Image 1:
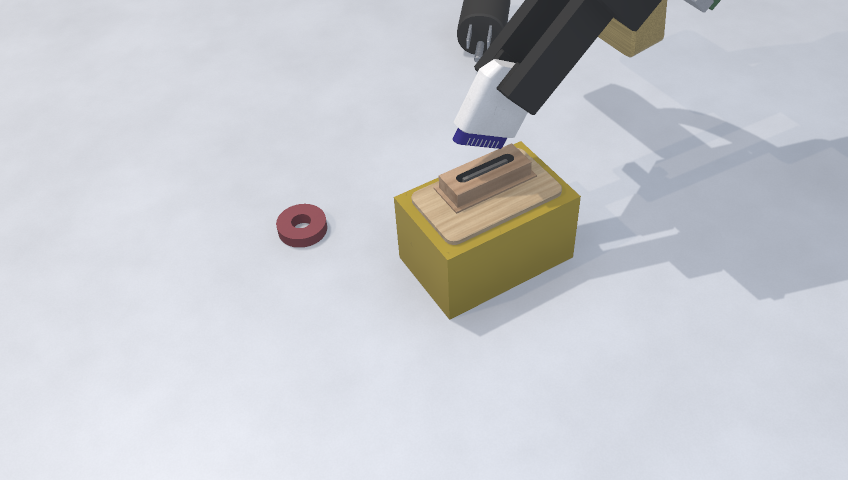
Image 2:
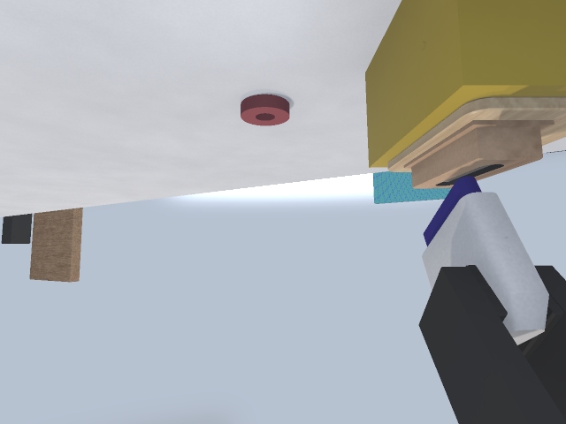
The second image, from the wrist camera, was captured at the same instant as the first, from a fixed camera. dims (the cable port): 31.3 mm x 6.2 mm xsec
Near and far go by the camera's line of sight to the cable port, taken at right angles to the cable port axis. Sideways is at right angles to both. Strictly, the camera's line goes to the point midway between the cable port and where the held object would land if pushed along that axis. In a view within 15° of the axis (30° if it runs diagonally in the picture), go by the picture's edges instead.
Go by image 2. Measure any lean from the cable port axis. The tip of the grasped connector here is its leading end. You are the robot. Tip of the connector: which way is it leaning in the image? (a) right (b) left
b
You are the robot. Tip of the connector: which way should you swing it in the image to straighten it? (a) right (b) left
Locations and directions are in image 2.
a
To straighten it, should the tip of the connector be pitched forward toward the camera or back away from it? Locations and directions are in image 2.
The tip should be pitched forward toward the camera.
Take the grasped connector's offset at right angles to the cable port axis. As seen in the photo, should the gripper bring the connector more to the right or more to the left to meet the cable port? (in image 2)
It should bring it more to the right.
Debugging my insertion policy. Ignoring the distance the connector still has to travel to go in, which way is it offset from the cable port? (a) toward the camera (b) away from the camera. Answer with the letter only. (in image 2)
a
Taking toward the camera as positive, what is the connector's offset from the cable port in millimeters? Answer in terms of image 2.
3.0 mm
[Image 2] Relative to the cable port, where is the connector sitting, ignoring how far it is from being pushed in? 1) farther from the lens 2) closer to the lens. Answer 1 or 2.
2
